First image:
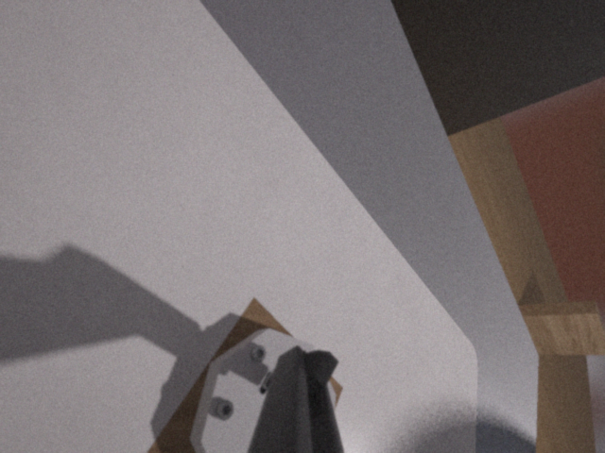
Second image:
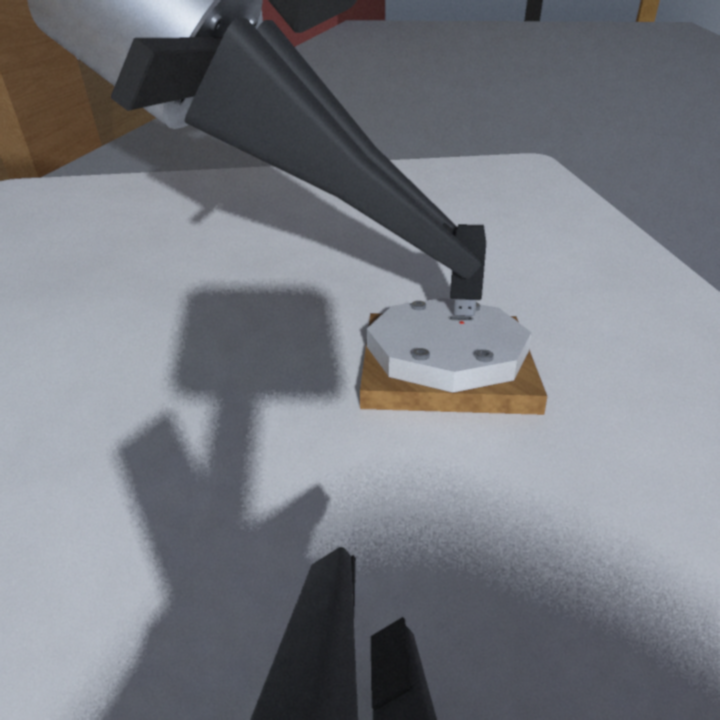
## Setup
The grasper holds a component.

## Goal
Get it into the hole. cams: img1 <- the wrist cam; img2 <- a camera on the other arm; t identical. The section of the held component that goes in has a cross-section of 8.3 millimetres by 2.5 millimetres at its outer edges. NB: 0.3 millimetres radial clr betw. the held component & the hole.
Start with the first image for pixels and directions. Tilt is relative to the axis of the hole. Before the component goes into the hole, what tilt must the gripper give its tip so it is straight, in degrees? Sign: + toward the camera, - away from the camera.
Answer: +6.5°
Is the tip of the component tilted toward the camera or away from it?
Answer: away
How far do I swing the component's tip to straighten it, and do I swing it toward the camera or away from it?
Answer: 6.5°, toward the camera
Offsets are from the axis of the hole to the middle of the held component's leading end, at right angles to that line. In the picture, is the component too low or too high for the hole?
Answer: It's too high in the picture.
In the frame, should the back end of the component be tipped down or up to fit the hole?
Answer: down
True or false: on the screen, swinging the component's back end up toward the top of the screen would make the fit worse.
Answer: True
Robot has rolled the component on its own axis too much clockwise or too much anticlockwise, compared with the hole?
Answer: clockwise
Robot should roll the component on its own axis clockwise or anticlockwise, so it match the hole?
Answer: anticlockwise
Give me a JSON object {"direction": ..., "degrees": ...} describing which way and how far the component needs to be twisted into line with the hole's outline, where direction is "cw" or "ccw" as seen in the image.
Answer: {"direction": "ccw", "degrees": 6.0}
